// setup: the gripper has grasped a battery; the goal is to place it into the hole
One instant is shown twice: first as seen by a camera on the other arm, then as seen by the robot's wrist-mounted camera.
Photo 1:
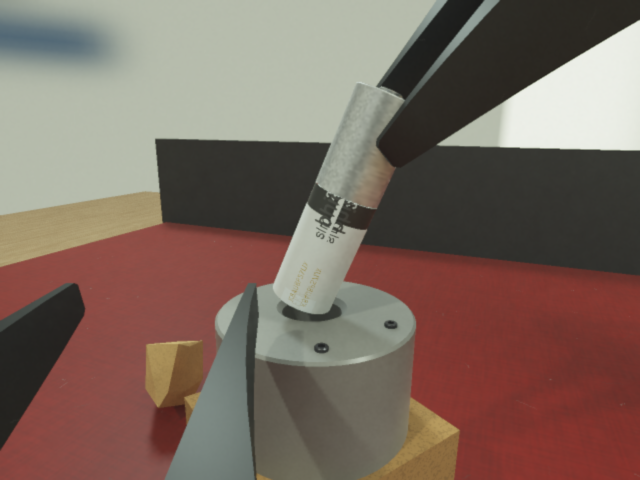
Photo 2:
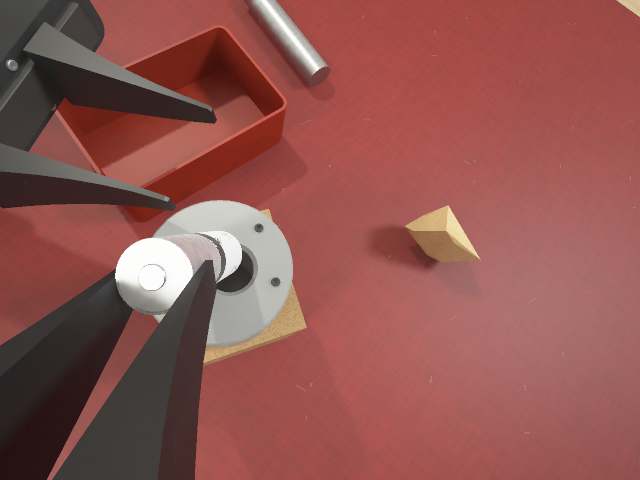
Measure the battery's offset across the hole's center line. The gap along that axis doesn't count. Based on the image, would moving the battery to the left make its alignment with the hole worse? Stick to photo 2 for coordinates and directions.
Yes
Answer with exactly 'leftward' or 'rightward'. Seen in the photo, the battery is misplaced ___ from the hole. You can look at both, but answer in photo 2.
leftward
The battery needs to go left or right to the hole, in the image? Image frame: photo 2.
Right
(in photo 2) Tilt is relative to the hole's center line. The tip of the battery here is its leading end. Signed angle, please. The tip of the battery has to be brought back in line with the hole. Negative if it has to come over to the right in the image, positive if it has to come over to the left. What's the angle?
9°
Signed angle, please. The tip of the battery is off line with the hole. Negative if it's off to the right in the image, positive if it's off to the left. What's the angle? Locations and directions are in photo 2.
-9°
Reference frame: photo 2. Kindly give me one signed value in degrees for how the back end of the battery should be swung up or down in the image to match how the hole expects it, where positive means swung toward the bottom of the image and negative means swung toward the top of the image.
-20°
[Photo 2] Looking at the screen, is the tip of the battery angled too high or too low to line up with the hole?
Too high
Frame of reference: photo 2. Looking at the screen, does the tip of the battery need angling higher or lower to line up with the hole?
Lower
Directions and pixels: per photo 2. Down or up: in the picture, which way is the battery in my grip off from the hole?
up
